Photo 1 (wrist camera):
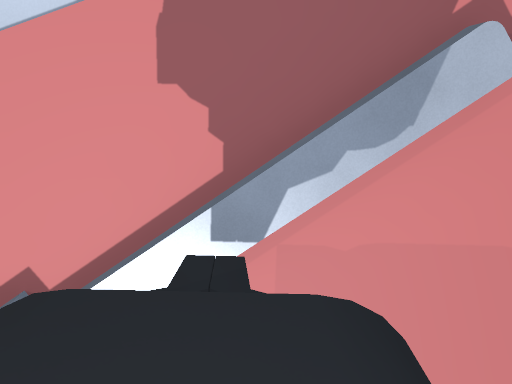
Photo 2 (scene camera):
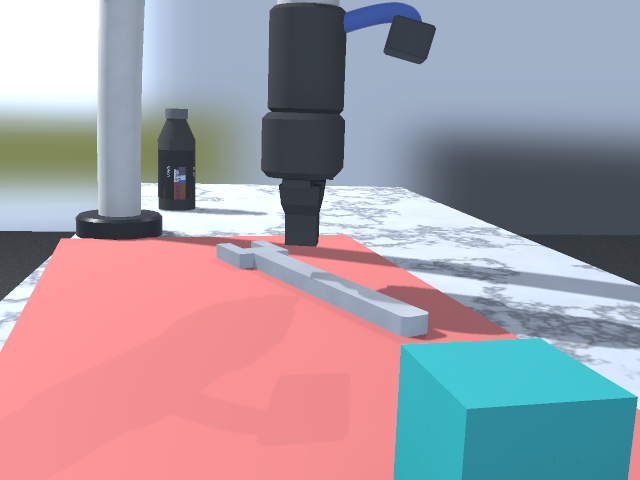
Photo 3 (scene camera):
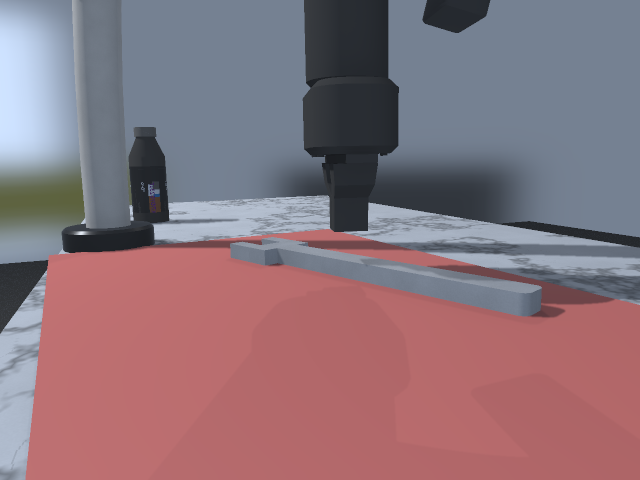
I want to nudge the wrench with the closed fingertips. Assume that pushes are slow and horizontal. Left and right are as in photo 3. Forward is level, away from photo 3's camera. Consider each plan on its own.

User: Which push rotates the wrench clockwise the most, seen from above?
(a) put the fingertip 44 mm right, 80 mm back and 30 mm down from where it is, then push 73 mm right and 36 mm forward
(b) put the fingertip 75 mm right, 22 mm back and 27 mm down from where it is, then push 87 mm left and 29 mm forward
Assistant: (b)

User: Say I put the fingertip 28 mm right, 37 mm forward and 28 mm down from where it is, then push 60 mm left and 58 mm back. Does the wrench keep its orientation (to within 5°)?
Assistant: No

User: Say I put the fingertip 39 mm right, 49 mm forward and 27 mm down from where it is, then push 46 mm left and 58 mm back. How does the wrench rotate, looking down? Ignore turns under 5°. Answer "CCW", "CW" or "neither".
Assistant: CW

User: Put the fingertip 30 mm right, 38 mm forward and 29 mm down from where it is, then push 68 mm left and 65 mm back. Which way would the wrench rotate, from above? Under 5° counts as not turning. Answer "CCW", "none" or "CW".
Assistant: CW

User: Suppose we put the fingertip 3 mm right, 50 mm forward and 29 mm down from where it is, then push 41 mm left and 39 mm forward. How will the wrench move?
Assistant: It slides along with almost no turn.

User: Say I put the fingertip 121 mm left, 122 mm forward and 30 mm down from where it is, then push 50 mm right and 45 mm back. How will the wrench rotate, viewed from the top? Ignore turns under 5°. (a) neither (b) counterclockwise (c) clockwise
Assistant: a
